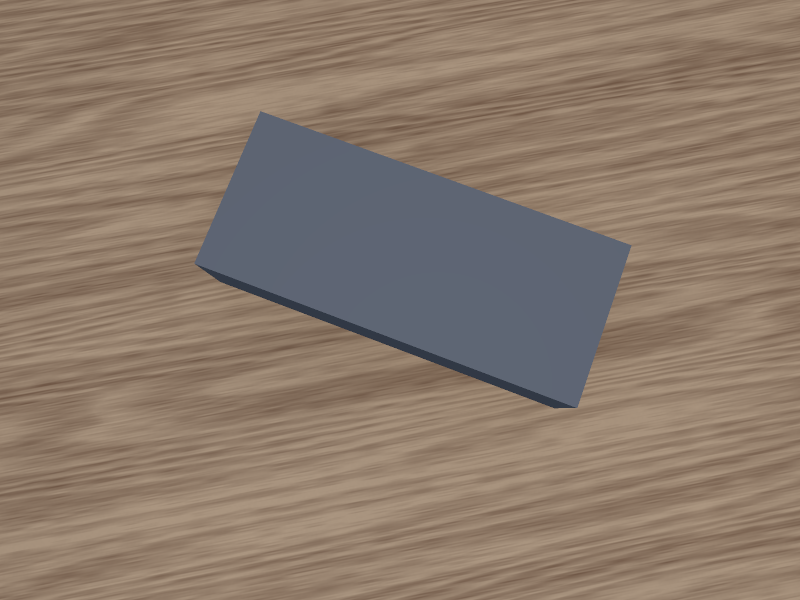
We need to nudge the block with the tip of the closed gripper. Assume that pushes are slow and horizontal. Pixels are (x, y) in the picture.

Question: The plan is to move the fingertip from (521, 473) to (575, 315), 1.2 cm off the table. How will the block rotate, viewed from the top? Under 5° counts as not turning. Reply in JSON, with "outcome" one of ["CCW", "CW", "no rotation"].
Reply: {"outcome": "CCW"}
